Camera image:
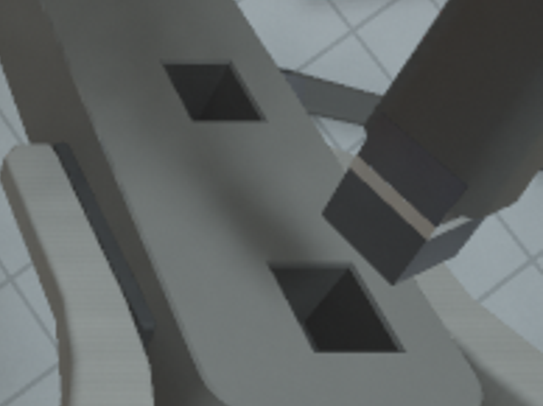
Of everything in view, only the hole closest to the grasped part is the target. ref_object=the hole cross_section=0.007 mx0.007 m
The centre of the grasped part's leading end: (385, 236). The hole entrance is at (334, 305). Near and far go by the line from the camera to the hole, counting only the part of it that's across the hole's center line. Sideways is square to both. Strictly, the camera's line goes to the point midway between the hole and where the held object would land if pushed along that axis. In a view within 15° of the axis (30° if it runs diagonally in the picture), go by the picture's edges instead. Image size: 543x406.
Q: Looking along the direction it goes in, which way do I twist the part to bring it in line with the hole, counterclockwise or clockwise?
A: Twist it 19° clockwise.
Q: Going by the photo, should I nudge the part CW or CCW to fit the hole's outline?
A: Nudge it 19° CW.
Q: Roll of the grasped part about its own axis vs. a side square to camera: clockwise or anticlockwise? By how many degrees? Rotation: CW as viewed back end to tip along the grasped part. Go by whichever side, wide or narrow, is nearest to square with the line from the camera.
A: Clockwise, 19 deg
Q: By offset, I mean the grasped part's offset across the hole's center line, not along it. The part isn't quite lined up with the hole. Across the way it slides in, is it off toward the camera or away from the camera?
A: toward
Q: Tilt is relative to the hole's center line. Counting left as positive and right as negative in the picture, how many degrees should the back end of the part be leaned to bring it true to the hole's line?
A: -3°
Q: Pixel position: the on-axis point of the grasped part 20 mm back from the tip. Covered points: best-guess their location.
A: (497, 73)
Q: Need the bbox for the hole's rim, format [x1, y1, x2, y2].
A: [271, 265, 400, 348]
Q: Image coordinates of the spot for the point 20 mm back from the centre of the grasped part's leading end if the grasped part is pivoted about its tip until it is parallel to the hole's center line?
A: (523, 72)
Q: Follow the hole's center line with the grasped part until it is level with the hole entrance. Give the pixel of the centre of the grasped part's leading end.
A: (321, 312)
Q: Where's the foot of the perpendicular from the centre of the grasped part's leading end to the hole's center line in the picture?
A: (398, 229)
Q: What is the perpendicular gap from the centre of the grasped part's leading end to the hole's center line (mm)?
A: 1.5 mm
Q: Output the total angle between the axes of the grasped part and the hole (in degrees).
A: 5 deg
